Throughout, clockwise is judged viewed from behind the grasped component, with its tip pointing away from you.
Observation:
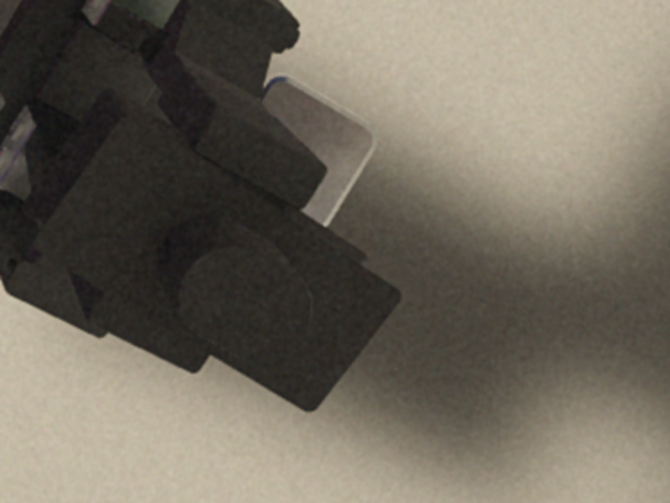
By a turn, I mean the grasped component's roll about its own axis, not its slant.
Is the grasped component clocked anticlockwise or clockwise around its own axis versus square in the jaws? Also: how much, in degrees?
anticlockwise, 4 deg
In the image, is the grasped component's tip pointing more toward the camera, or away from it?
toward
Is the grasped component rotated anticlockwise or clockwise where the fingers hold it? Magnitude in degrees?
anticlockwise, 4 deg
